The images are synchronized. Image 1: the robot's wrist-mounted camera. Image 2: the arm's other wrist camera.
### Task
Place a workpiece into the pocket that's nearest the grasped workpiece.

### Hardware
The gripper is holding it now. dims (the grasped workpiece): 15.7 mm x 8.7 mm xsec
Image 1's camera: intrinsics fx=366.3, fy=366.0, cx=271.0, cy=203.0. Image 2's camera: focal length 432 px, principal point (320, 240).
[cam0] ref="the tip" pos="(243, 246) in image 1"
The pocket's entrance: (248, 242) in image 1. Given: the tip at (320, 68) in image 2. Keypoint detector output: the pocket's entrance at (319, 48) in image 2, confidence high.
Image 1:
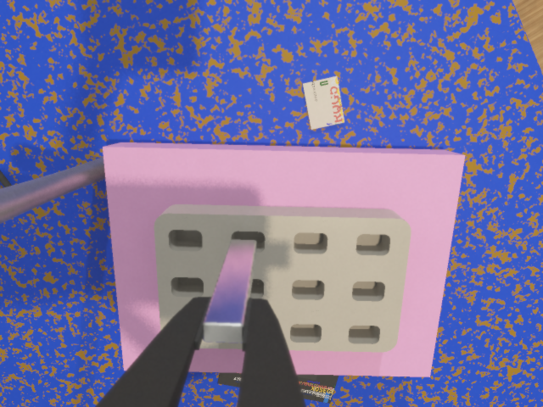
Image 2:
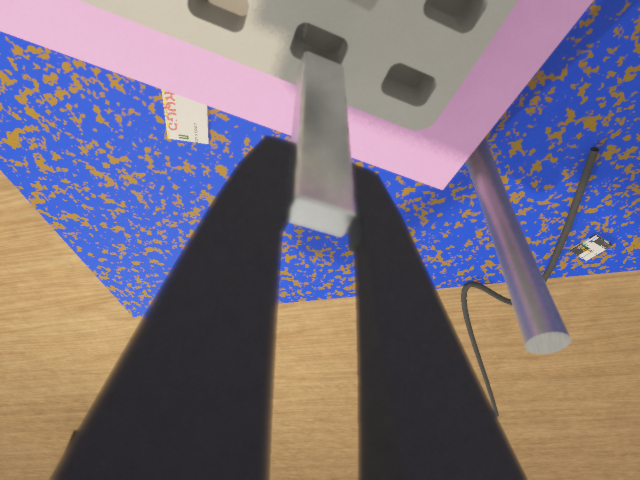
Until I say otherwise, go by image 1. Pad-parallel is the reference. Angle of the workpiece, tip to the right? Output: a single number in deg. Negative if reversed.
0
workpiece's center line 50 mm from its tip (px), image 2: (320, 142)
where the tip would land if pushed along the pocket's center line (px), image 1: (245, 239)
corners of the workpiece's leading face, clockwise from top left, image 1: (231, 240), (255, 240), (255, 252), (231, 251)
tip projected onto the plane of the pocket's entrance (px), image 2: (321, 54)
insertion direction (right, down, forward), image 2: [0.03, -0.72, 0.69]
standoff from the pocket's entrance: 12.1 mm

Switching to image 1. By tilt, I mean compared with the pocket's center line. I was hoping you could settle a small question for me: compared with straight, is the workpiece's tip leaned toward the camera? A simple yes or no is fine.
Yes

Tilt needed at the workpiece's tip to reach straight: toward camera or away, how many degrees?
Away, 2°
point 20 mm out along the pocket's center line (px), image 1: (245, 254)
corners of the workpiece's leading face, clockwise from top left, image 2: (306, 51), (342, 66), (334, 84), (298, 70)

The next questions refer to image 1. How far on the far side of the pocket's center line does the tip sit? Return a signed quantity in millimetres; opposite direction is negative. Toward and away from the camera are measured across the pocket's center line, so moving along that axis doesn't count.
-1.6
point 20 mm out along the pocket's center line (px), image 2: (317, 71)

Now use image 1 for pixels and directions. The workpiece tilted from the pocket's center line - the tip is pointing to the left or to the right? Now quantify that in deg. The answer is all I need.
right, 1 degree

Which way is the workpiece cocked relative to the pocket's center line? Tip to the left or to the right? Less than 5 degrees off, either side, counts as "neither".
neither
